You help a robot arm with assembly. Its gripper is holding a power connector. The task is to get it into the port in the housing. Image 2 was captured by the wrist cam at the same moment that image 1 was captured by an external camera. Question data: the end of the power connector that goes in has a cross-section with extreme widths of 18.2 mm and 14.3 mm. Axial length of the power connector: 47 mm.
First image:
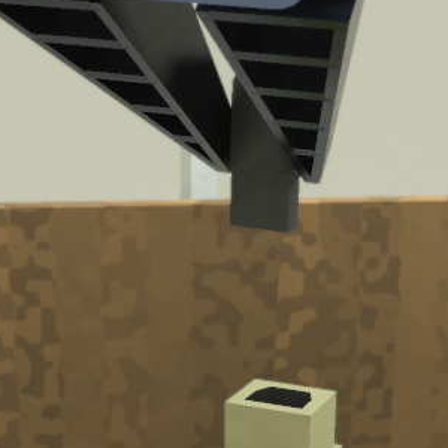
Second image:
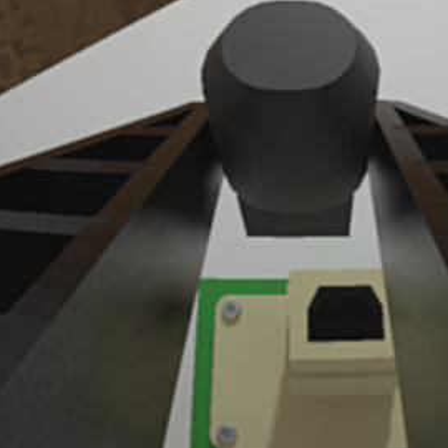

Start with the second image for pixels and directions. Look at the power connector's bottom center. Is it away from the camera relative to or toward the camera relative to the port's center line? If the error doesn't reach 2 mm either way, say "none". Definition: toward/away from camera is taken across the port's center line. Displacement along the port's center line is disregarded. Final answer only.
Away
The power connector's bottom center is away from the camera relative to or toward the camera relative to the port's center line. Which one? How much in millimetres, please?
Away, 8.1 mm
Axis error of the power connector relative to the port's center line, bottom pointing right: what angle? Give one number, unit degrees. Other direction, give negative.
-1
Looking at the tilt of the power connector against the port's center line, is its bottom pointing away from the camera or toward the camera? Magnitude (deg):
0°
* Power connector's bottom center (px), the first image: (267, 224)
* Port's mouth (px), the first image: (281, 396)
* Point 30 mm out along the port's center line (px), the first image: (284, 302)
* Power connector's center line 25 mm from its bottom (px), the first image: (270, 140)
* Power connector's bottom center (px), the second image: (298, 202)
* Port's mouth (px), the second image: (345, 313)
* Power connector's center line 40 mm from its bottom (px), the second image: (290, 76)
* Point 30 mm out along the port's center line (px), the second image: (347, 276)
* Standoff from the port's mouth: 50.9 mm
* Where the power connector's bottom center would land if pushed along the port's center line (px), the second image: (308, 284)
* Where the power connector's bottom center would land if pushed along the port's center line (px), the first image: (263, 384)
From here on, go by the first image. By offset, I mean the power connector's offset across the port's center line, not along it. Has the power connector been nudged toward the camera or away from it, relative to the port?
Away from it
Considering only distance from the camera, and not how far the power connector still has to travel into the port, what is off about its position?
It is too far from the camera
